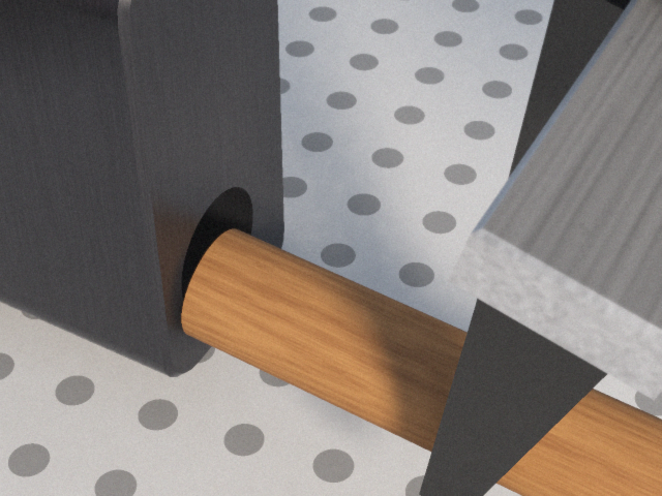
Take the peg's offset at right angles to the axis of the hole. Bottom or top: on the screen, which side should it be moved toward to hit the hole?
top
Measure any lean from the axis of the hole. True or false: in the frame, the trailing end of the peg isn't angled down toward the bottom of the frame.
False
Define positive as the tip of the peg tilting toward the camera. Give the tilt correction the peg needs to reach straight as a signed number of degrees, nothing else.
-4
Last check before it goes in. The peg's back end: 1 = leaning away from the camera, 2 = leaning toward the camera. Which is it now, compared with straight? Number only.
1
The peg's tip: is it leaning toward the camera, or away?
toward
